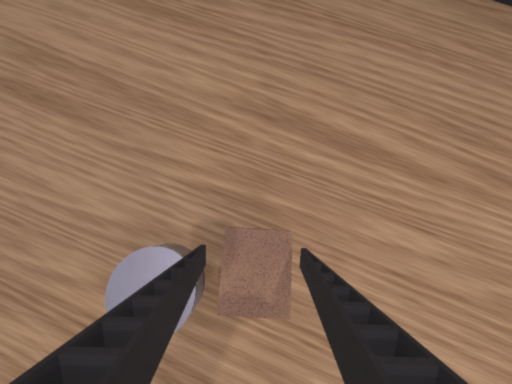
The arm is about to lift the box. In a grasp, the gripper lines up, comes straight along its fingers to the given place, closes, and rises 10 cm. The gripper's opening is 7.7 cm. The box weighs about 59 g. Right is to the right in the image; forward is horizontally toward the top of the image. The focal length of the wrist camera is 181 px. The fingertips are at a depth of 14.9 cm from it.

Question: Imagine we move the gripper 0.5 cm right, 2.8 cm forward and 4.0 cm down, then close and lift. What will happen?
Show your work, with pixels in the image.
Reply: Open fingertips: (221, 221) and (293, 224)
Their height above the table: 2.7 cm
Way in: clear.
The fingers overlap it by 2.9 cm from their tips.
Width at the pads: 6.2 cm
Once gripped, the pads press on it head-on.
Weight: about 59 g
Center of mass: (256, 265)
The pads can hold that.
Answer: It's held firmly, and lifts cleanly.
